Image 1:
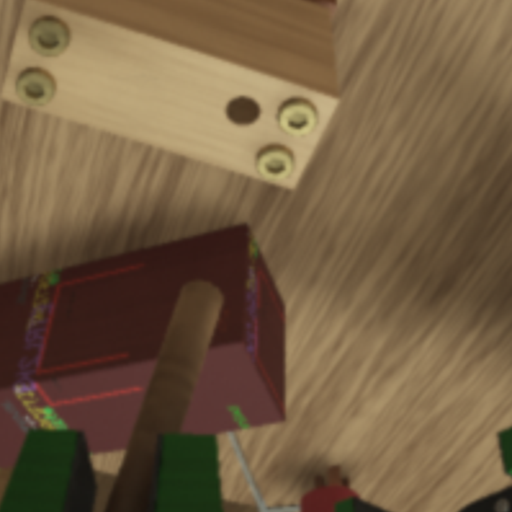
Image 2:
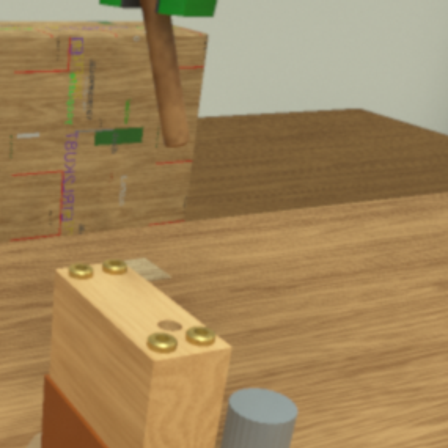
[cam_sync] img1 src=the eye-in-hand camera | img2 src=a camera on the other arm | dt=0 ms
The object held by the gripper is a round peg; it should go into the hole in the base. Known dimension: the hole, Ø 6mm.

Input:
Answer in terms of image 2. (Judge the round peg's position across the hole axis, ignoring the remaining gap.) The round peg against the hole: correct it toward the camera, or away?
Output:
toward the camera

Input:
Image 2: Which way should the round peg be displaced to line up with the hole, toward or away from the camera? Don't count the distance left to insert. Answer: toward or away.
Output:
toward

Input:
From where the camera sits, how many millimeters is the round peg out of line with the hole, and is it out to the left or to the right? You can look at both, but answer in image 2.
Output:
3 mm, to the left

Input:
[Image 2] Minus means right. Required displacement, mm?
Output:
-3 mm

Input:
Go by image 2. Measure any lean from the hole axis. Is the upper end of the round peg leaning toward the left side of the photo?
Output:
Yes

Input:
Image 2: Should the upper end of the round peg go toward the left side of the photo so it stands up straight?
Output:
No
